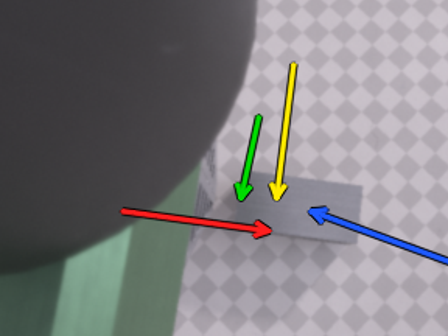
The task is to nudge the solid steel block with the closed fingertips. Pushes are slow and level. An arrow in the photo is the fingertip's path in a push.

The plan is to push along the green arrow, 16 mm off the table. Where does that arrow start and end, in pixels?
From [258, 117] to [241, 198]

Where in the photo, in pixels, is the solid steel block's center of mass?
[296, 209]

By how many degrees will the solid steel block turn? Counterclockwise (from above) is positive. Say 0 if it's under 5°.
31
